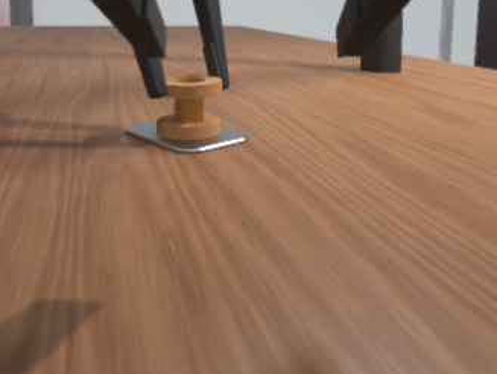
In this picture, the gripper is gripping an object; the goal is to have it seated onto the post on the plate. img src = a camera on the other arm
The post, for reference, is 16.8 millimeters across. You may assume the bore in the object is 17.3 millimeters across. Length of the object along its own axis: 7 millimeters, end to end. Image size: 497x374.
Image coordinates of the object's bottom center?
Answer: (189, 92)
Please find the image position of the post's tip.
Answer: (188, 97)
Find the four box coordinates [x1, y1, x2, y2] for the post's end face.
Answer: [173, 94, 203, 99]
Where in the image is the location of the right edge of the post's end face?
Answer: (203, 96)
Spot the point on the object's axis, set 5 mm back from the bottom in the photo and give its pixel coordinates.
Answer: (189, 83)
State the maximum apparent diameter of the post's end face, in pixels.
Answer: 30
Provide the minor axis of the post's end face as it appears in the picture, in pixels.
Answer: 5
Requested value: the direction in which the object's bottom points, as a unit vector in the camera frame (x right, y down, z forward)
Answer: [0.00, 0.99, 0.14]
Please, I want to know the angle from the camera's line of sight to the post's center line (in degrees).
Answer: 79.7
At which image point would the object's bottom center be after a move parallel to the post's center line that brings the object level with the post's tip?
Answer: (189, 97)
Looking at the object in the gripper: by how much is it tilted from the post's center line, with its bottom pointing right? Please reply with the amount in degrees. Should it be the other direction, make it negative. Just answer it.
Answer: +0.8
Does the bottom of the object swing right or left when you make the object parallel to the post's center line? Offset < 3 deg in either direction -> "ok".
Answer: ok
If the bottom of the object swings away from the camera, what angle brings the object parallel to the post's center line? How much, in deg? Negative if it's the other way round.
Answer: -0.6
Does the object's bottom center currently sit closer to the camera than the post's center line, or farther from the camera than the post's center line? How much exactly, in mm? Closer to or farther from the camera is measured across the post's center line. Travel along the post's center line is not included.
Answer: Can't tell exactly from this view: probably between 12 mm closer and 8 mm farther. A closer look or another angle would help.
